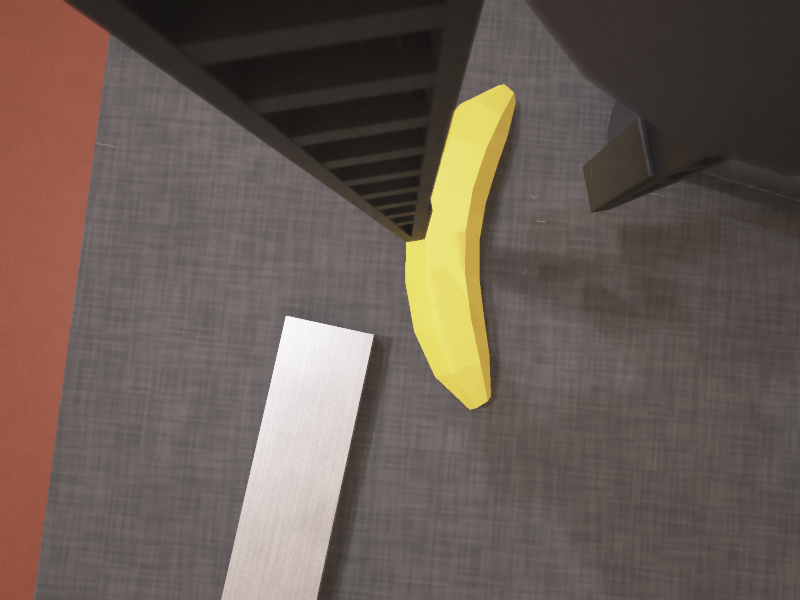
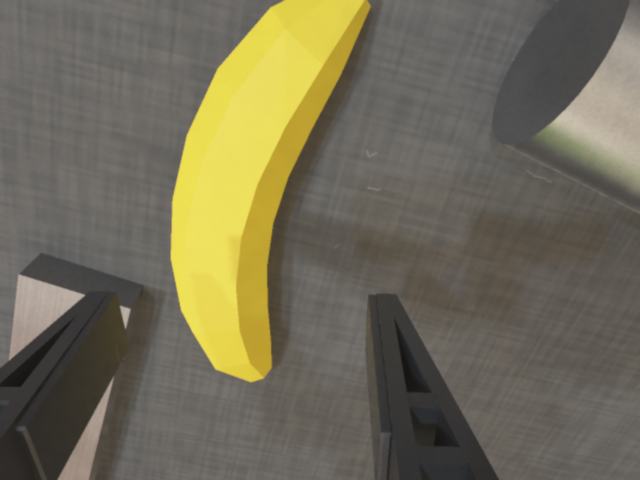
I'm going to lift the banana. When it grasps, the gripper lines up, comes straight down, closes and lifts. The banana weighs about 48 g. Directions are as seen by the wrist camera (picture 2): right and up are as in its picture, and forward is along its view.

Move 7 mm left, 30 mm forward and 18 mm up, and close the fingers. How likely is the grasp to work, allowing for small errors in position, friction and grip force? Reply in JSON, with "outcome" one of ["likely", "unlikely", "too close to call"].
{"outcome": "unlikely"}

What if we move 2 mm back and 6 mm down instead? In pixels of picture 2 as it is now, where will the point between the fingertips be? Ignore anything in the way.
(242, 354)

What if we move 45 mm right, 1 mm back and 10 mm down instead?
(473, 374)

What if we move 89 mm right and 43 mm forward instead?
(583, 296)

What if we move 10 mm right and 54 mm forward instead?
(304, 292)

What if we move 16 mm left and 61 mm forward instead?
(221, 290)
